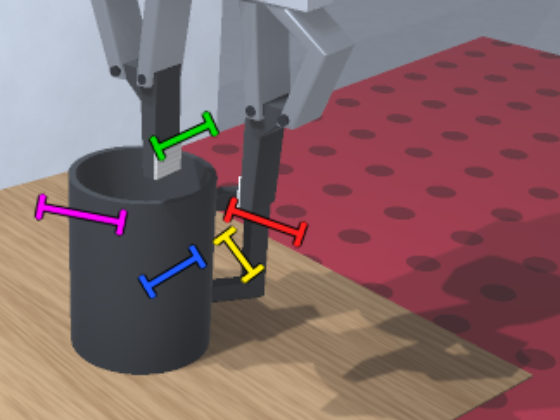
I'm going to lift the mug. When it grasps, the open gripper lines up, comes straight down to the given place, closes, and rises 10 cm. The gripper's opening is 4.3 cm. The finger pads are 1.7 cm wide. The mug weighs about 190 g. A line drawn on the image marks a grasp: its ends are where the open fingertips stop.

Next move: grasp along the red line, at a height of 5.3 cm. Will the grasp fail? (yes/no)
yes
